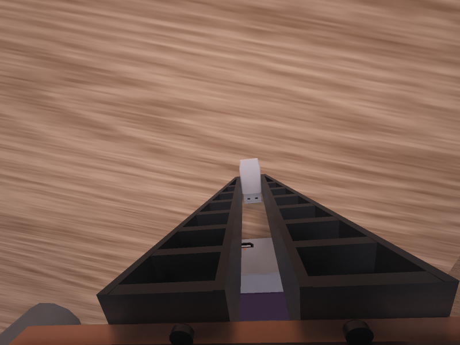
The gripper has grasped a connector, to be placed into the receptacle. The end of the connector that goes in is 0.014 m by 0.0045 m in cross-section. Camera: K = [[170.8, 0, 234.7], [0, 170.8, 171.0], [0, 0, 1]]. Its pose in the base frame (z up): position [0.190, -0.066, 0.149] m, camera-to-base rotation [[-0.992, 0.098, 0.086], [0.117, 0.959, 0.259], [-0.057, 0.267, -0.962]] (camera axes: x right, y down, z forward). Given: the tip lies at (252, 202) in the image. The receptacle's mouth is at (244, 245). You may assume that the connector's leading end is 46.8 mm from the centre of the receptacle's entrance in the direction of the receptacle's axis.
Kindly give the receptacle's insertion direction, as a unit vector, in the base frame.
[0.00, 1.00, 0.00]

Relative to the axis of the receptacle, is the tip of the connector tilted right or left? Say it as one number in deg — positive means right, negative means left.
0

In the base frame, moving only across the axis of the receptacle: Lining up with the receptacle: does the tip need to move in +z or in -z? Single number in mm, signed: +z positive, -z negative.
-6.2

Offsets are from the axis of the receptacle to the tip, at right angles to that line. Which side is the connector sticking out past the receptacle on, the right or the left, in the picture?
right

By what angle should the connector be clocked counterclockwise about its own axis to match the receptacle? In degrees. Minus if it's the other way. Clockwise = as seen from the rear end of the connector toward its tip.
0

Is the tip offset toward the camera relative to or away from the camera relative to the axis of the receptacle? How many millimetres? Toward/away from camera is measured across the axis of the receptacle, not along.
Toward, 6.7 mm

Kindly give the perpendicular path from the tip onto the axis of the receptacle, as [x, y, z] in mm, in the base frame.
[11.8, 0.0, -6.2]

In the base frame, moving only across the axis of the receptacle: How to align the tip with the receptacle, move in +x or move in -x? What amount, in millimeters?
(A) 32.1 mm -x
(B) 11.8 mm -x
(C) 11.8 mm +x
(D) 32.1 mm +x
C

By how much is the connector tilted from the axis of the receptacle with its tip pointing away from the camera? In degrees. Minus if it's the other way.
0

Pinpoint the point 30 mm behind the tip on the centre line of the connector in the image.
(249, 167)

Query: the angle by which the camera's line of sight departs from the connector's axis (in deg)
64 degrees

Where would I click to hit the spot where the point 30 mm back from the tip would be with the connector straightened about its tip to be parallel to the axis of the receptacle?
(249, 167)

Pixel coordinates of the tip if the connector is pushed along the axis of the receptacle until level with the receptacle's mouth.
(257, 249)
